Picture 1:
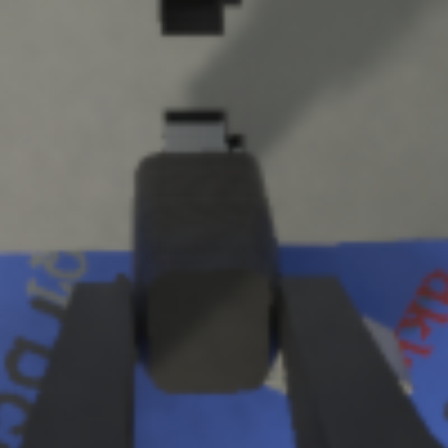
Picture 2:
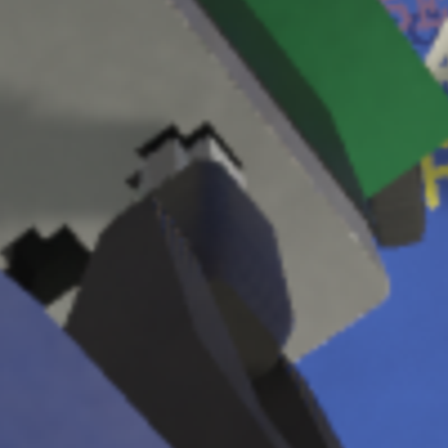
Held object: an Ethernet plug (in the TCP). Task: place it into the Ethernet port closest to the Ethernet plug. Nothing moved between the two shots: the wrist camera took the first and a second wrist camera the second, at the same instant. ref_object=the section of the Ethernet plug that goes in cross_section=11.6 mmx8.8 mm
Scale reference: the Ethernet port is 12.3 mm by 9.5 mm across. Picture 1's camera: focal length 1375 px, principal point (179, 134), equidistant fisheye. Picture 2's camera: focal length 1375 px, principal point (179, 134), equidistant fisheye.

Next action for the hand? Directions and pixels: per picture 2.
It's lined up and straight, so push it straight in.
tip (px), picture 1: (194, 169)
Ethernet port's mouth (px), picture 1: (195, 159)
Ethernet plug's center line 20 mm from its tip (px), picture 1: (200, 236)
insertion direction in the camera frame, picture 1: [-0.02, -0.32, 0.95]
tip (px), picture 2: (186, 185)
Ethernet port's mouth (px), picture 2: (184, 173)
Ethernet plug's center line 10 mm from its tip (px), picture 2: (188, 217)
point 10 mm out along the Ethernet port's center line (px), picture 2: (186, 204)
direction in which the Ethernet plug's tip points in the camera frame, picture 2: [-0.02, -0.32, 0.95]
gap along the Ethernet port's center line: 3 mm
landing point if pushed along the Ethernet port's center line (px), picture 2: (185, 174)
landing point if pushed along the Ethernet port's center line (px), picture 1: (193, 159)
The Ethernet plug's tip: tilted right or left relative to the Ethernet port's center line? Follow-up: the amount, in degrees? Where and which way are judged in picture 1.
0 degrees
